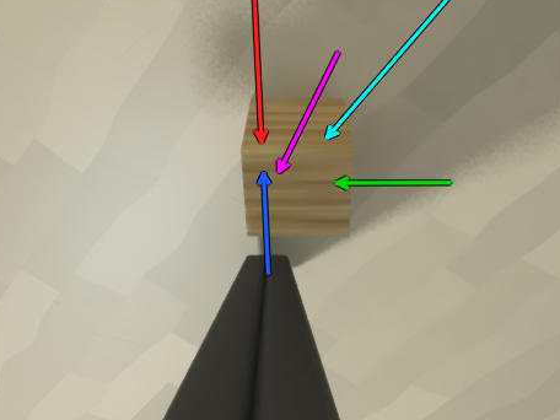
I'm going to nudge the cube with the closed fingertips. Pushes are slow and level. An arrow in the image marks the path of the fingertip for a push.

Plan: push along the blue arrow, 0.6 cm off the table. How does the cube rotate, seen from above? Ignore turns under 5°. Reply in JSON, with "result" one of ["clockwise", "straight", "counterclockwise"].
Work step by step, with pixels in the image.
The push goes from (268, 273) to (263, 173).
In the image, it goes mostly up.
The center of mass is at (297, 164). Projected to the push's height, it's at (297, 150).
The push's line passes left of the center of mass.
Pushing up, left of the center of mass, turns it clockwise.
Answer: {"result": "clockwise"}
